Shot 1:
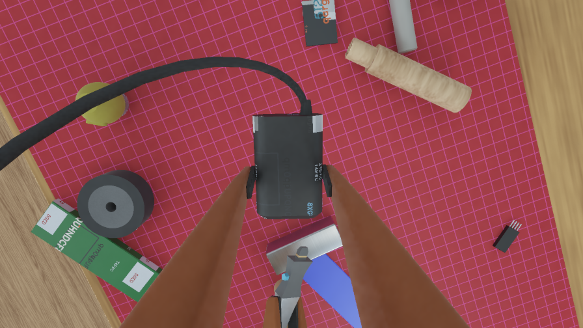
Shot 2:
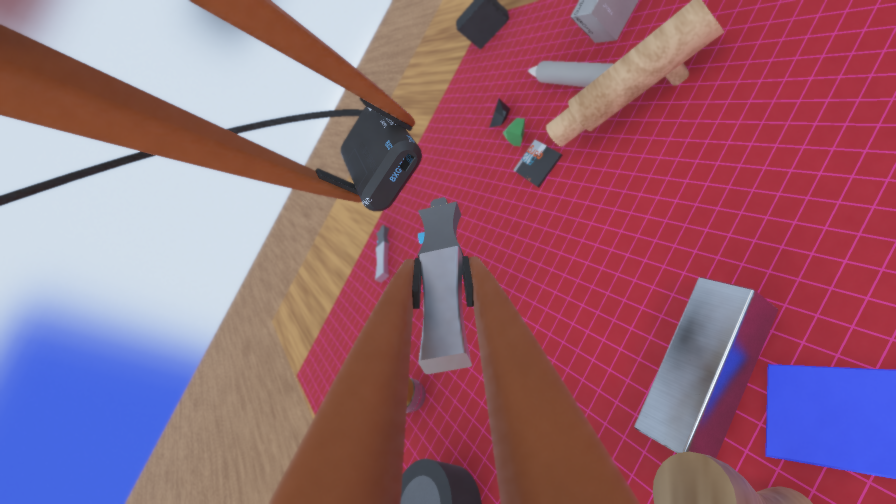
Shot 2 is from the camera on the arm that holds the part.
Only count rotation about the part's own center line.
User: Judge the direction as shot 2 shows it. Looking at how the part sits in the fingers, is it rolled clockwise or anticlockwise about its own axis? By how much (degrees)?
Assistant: Anticlockwise, 14.5 deg
